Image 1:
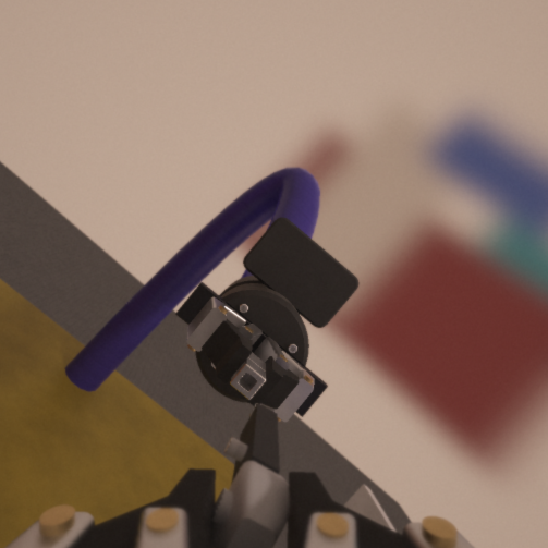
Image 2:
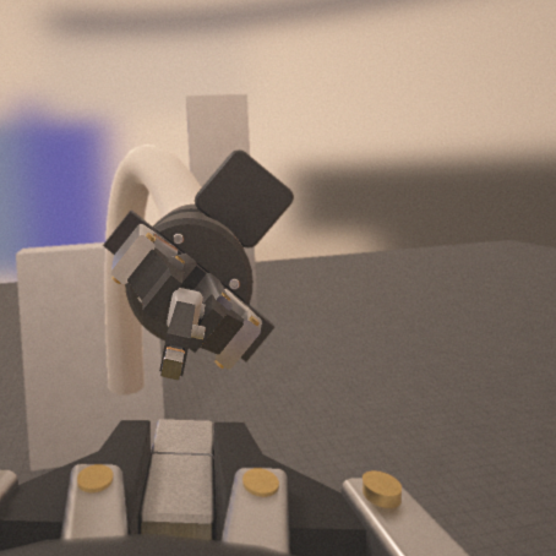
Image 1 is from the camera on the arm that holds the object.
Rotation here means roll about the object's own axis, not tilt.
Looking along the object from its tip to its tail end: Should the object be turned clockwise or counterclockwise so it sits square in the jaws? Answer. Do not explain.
Clockwise
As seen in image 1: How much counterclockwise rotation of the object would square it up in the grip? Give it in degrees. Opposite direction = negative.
27
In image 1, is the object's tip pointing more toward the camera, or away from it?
Away
